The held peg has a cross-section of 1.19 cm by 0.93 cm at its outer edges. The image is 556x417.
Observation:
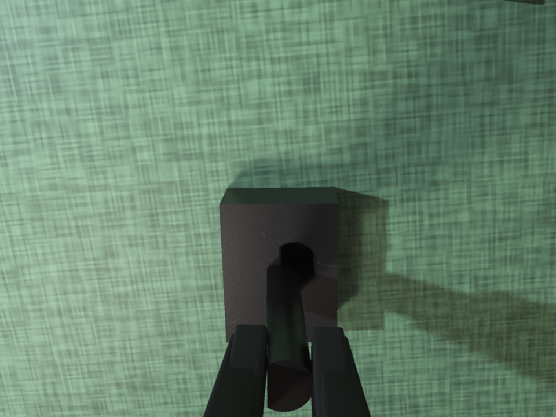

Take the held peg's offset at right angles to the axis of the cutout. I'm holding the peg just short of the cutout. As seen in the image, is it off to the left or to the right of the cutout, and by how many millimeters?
To the left, 4.3 mm
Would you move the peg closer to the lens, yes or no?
Yes
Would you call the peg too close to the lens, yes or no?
No
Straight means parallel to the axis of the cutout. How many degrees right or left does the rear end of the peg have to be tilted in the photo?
3° left.
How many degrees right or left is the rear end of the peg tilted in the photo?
3° right.
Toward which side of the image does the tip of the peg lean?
Left
